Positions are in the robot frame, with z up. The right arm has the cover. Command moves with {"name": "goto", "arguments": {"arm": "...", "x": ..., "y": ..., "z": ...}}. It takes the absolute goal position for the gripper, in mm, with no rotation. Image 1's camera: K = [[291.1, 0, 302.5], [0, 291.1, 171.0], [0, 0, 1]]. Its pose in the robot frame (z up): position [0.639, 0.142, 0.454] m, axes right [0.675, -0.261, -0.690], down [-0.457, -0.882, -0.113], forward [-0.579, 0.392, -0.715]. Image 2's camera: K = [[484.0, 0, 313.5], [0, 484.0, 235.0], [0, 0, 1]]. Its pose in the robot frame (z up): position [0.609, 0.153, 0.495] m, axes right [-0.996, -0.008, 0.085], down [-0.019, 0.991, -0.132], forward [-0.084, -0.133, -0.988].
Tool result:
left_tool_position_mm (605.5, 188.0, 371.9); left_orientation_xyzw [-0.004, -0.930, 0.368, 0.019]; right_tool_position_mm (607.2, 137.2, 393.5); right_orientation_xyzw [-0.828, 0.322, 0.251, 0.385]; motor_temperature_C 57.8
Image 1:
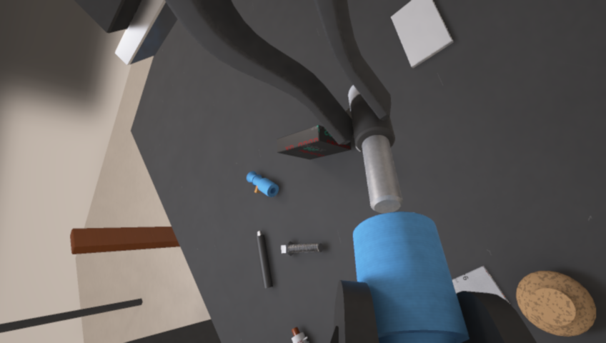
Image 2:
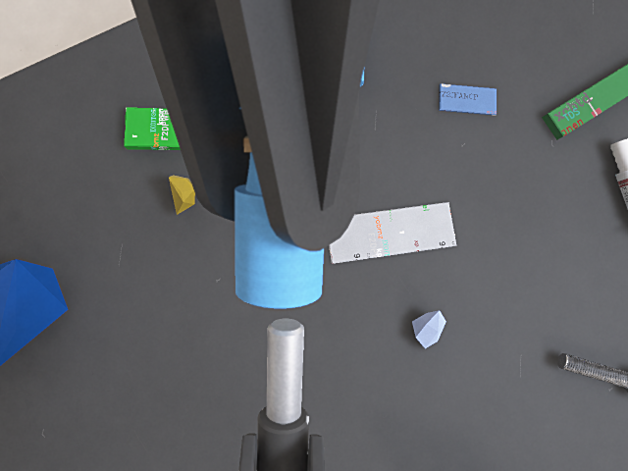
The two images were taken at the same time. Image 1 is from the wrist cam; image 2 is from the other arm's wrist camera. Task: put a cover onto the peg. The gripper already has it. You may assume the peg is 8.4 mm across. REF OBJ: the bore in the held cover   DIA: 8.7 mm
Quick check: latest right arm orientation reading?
[-0.828, 0.322, 0.251, 0.385]

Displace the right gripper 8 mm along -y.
{"name": "goto", "arguments": {"arm": "right", "x": 607.2, "y": 129.2, "z": 393.5}}
